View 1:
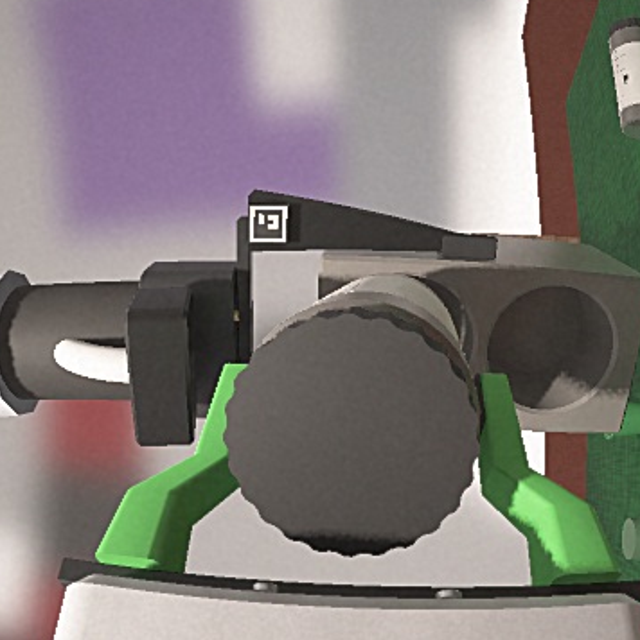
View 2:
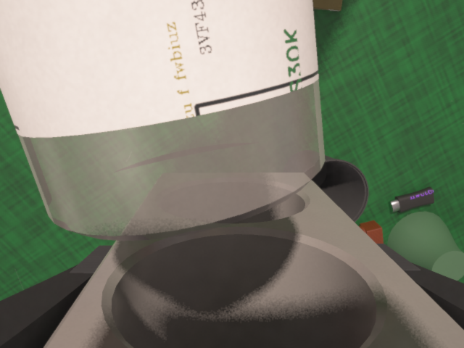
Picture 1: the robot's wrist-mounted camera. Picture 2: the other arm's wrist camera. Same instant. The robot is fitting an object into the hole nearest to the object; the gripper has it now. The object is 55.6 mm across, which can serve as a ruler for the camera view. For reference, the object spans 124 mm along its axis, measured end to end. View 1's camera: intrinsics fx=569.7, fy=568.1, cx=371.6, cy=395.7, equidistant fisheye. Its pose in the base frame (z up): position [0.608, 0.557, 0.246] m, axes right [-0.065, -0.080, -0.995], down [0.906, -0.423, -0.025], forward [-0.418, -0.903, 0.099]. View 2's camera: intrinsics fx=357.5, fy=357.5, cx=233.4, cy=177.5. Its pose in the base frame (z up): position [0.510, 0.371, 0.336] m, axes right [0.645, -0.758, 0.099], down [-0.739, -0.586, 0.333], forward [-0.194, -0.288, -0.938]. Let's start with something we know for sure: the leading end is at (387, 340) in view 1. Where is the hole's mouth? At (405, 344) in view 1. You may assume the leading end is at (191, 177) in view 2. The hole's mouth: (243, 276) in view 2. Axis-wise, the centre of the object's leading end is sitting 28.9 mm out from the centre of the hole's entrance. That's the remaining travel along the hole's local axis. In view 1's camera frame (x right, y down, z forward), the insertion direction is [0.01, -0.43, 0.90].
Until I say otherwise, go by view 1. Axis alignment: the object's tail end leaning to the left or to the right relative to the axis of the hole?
left
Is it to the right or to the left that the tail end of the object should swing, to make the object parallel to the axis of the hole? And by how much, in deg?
right, 4°
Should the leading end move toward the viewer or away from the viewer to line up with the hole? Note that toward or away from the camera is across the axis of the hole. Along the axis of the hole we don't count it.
away
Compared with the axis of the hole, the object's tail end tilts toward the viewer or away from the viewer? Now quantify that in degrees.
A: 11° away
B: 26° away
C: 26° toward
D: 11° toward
D
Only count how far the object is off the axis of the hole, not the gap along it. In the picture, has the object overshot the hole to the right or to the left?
It has overshot to the left.
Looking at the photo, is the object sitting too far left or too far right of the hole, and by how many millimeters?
Too far left, 7.6 mm
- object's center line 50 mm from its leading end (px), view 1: (377, 365)
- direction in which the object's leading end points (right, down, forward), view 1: [0.09, -0.26, 0.96]
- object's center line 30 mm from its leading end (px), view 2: (159, 26)
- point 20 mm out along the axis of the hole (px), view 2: (244, 203)
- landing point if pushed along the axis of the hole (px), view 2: (194, 298)
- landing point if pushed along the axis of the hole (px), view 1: (386, 318)
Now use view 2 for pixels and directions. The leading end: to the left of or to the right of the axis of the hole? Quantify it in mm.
left, 11.9 mm
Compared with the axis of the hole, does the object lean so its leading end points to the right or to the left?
right
